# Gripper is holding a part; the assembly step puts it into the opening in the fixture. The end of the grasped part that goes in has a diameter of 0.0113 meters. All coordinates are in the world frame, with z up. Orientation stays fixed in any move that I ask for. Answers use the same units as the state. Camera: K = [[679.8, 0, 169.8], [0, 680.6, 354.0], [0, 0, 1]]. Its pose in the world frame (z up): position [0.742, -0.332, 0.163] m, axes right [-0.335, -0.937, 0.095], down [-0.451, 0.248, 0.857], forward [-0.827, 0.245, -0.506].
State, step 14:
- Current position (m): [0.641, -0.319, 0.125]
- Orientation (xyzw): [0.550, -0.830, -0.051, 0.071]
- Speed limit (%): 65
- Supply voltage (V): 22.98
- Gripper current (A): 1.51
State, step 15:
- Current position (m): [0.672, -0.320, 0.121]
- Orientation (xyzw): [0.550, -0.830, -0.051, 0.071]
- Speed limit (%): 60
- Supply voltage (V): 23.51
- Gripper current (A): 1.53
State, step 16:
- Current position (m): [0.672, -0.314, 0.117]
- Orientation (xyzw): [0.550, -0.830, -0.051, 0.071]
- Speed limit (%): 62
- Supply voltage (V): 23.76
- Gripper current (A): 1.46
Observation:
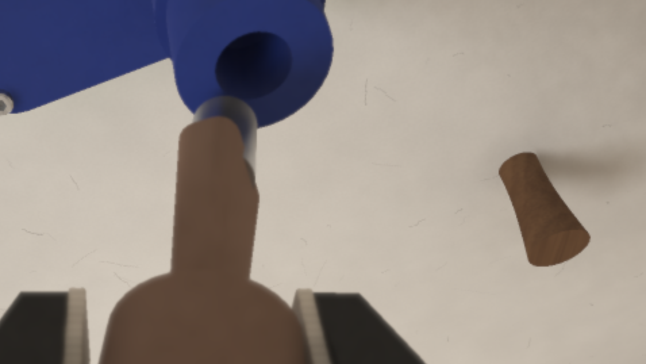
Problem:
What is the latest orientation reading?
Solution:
[0.550, -0.830, -0.051, 0.071]
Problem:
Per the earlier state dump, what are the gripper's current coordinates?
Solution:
[0.672, -0.314, 0.117]
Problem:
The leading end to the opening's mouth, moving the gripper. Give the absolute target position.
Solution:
[0.678, -0.321, 0.113]
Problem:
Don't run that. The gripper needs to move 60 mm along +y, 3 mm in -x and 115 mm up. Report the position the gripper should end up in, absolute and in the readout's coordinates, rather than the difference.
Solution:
[0.669, -0.254, 0.232]
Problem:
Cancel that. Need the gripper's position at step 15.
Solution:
[0.672, -0.320, 0.121]
